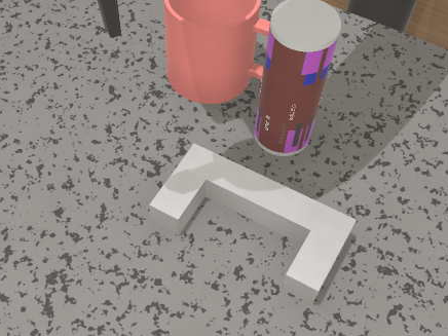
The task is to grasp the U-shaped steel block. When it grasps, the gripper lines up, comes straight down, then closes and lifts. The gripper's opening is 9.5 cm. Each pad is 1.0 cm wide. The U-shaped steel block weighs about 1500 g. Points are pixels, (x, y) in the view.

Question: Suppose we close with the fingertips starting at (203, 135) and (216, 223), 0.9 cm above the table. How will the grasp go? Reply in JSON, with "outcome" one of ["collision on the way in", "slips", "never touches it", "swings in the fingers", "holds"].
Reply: {"outcome": "swings in the fingers"}
